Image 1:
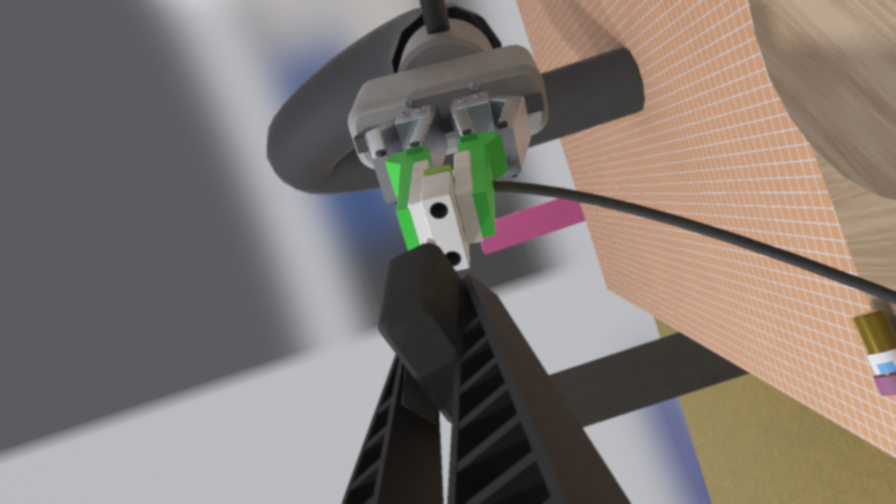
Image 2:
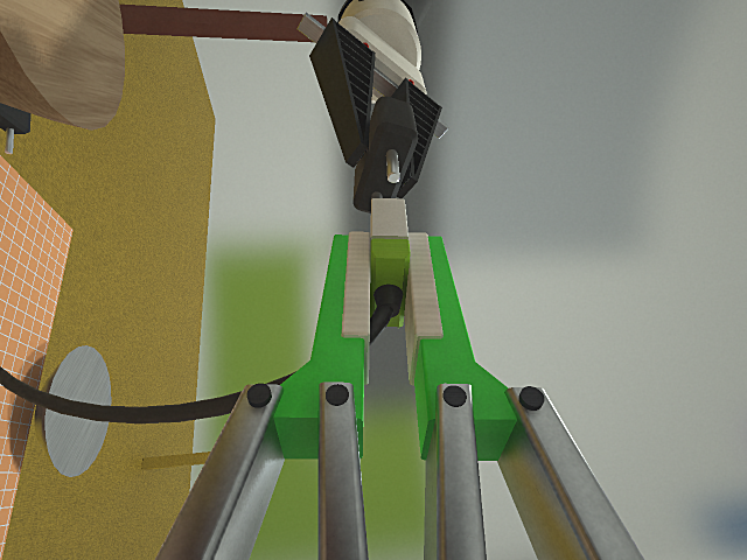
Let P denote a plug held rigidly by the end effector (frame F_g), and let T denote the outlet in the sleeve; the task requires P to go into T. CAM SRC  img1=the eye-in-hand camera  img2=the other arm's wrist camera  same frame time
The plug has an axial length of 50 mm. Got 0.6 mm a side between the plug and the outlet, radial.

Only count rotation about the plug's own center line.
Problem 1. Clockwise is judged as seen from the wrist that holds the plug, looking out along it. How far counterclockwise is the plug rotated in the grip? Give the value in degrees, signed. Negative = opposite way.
-20
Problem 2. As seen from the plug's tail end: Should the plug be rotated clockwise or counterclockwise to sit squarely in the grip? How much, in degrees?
counterclockwise, 20°
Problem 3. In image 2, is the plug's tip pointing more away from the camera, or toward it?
toward
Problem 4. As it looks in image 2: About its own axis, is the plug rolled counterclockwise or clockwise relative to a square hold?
counterclockwise
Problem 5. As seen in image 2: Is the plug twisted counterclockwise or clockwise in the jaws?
counterclockwise
